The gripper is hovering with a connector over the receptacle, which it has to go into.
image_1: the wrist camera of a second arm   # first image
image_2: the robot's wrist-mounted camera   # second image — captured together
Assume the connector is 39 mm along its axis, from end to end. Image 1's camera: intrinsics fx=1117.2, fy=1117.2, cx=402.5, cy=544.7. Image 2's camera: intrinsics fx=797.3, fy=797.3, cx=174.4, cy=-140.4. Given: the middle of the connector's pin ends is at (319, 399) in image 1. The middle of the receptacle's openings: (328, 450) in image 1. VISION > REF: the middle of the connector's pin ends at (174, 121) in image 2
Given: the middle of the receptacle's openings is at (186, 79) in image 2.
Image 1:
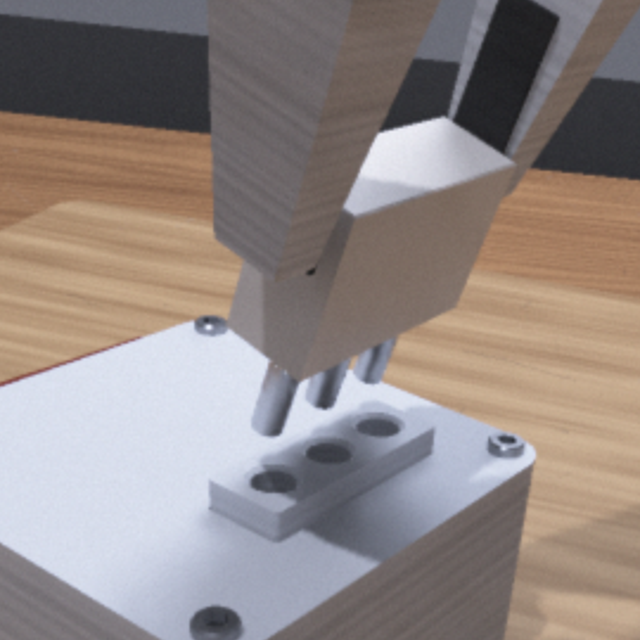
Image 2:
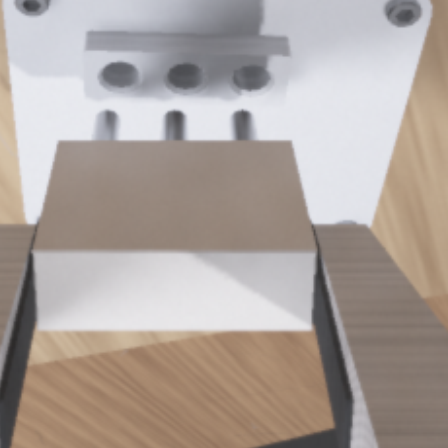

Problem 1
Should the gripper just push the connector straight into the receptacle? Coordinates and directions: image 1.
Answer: Not yet. Swing the connector's rear end 14 degrees to the left and 11 degrees further from the camera, pivoting on its leading end. Roll it 2 degrees clockwise, as seen from its rear end. Shift the connector 1.8 mm to the right and 3.9 mm nearer to the camera. Then push it straight in.
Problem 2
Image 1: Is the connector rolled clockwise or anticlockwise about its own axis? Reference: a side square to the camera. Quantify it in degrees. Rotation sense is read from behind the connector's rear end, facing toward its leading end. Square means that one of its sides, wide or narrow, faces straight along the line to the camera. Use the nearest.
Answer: 28 degrees clockwise
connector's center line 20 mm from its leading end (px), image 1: (360, 285)
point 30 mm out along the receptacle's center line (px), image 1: (340, 252)
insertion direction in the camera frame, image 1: [-0.09, 0.84, 0.54]
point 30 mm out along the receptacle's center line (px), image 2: (188, 232)
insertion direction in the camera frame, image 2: [0.00, -0.54, 0.84]
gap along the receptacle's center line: 6.3 mm
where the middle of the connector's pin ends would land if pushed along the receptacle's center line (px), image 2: (174, 93)
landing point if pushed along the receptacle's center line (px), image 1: (317, 437)
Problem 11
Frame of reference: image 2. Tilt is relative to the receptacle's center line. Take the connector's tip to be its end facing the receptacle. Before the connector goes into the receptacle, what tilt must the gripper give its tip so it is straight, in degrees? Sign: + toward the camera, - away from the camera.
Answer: +17°
